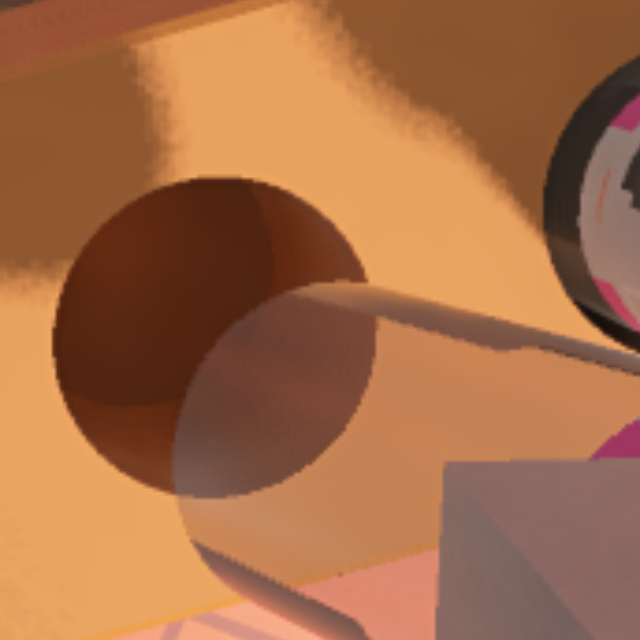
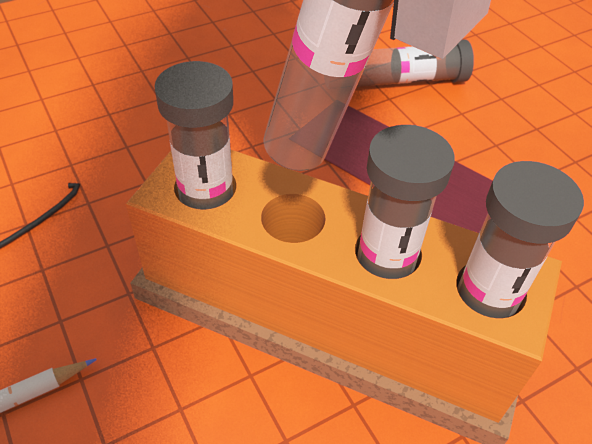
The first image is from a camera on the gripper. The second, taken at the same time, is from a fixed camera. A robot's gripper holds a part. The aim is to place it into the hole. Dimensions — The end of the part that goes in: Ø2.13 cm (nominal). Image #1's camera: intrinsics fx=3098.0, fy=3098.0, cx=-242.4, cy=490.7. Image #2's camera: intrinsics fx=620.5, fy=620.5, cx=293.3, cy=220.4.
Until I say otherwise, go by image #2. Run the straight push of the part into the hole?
No. Swing the part's back end 11° left and 8° away from the camera, pivoting on its tip. Then push it straight in.
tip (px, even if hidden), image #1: x=323, y=448
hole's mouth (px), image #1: x=215, y=339
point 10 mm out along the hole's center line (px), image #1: x=240, y=360
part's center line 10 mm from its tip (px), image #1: x=398, y=477
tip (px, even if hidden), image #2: x=294, y=146
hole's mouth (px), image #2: x=293, y=217
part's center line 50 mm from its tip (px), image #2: x=337, y=29
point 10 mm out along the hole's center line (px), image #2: x=294, y=199
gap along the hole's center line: 37.3 mm
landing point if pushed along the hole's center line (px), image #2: x=291, y=219
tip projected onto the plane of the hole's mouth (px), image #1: x=216, y=353
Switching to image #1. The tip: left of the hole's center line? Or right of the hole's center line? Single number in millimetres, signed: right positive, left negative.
0.1
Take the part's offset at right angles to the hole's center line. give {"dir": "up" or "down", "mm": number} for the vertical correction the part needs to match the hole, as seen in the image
{"dir": "up", "mm": 1.1}
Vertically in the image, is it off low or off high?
Low
